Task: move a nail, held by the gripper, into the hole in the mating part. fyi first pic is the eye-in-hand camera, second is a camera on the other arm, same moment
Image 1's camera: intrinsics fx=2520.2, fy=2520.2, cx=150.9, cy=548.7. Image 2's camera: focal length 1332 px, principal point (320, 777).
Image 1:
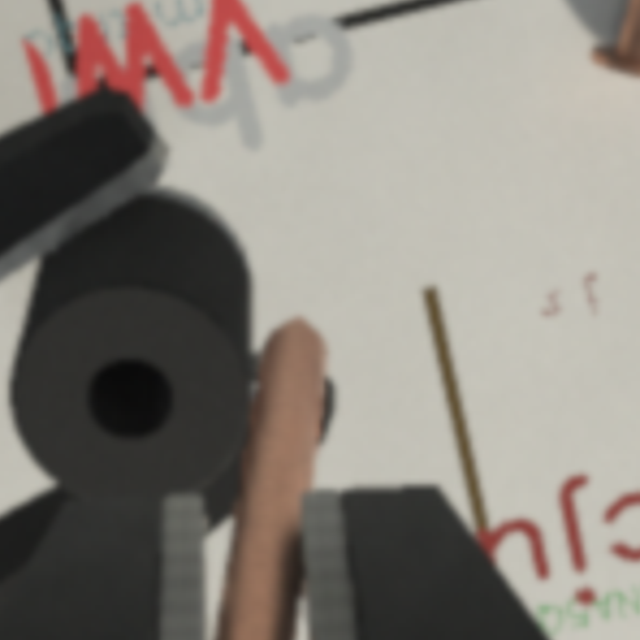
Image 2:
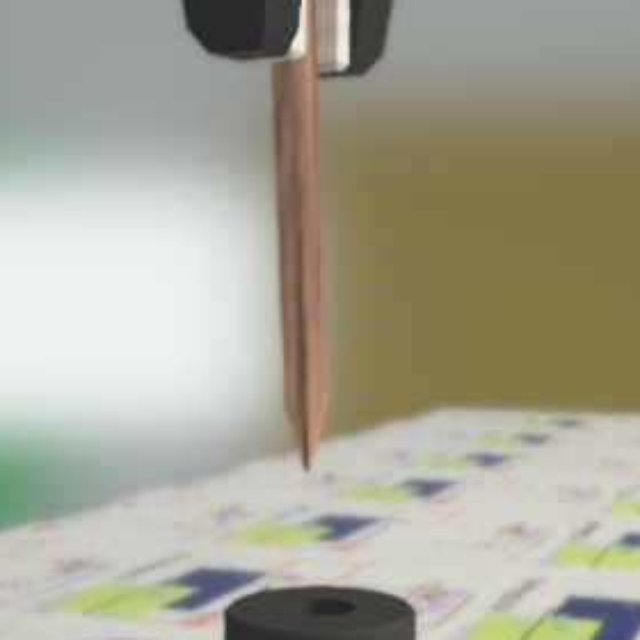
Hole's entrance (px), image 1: (130, 398)
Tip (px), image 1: (299, 319)
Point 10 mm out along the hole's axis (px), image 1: (123, 452)
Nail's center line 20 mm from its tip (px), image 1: (284, 433)
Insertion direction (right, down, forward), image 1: [0.04, -0.42, 0.91]
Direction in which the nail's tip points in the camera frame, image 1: [0.10, -0.42, 0.90]
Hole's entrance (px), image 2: (319, 607)
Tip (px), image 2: (307, 471)
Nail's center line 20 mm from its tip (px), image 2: (299, 255)
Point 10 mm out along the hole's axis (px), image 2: (319, 496)
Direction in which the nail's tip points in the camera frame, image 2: [0.03, 0.91, 0.42]
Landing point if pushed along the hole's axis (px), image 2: (307, 569)
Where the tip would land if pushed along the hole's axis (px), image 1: (297, 272)
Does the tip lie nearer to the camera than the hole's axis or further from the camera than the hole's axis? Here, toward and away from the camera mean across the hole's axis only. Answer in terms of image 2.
Further
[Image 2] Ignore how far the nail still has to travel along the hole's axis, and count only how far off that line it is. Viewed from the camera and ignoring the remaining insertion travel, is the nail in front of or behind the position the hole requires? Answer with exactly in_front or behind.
behind
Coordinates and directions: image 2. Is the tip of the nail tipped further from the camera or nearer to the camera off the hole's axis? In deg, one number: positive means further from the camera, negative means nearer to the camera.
+3
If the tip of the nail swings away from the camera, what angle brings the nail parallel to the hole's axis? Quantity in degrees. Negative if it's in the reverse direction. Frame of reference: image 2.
-3
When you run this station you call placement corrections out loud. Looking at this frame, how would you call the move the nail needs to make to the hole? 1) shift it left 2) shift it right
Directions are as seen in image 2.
2
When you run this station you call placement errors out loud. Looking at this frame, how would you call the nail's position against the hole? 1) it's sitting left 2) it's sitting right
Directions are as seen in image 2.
1
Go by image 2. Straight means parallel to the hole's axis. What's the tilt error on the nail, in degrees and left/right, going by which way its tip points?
2° right
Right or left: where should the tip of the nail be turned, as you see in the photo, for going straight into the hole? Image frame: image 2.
left
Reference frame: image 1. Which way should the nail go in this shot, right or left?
It should go left.
